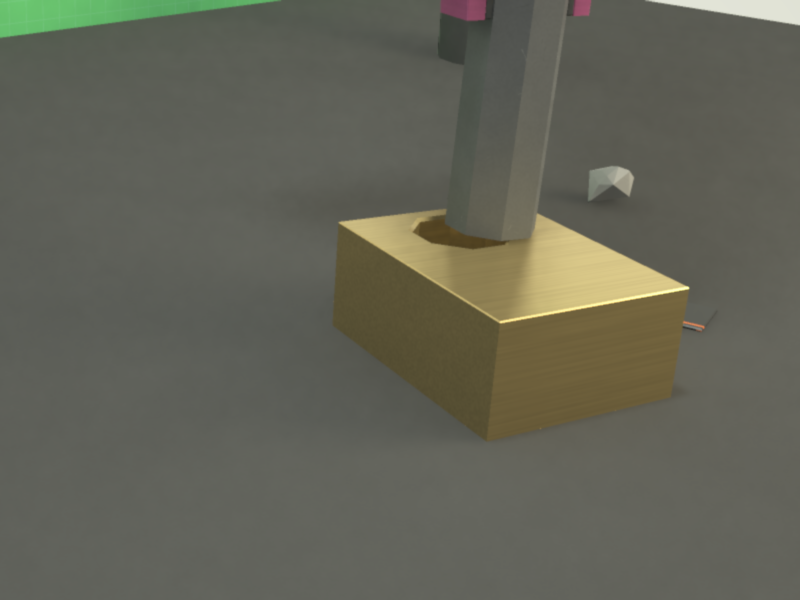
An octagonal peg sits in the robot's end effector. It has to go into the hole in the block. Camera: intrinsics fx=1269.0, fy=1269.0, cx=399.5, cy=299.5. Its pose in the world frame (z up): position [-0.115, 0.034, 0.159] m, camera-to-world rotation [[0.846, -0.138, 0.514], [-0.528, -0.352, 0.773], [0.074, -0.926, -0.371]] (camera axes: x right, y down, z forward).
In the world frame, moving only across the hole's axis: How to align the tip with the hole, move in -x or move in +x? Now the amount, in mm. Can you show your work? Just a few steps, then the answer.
Move right ≈ -8.7 mm, along [0.80, -0.60, 0.00]
Move away from the camera ≈ -5.8 mm, along [0.60, 0.80, 0.00]
x: -8.7 × 0.8 + -5.8 × 0.6 = -10.4 mm
So: 10.4 mm -x
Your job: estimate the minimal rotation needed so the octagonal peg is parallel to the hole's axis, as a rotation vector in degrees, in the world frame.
[0, -2, 0]
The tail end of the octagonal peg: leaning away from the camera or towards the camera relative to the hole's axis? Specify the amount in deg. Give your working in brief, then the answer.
If it were straight, the octagonal peg would be seen about 72° from end-on
It's seen about 73° from end-on
Its tail end leans 73 - 72 = 1° away from the camera, so its tip points towards the camera
So: 1° away
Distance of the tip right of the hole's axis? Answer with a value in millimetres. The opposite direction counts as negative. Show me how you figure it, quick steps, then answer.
Tip at x=490, y=225, hole at x=461, y=230
Gap along the axis ≈ 0.6 mm
Pushed straight in, it lands at x=489, y=227
Its miss has a component of 28.0 px right
Scale that way ≈ 3.22 px/mm
Offset = 28.0 / 3.22 = 8.7 mm
So: 8.7
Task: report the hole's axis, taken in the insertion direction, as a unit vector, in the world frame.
[0.00, 0.00, -1.00]
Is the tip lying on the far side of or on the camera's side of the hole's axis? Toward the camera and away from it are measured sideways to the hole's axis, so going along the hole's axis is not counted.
far side
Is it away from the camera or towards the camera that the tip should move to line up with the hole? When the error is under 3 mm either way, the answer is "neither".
towards
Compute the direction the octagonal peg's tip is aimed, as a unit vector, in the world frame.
[-0.04, 0.00, -1.00]
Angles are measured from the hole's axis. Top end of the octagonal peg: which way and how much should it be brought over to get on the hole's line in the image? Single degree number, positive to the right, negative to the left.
-2°
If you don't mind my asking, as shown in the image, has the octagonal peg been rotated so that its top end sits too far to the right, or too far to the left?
Its top end sits 2° too far to the right.
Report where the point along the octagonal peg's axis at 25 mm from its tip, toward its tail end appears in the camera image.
x=500, y=148
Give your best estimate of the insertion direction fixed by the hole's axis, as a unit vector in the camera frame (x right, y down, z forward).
[-0.07, 0.93, 0.37]
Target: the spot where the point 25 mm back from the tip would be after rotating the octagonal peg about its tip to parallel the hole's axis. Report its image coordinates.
x=498, y=148
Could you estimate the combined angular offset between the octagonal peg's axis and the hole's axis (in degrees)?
2
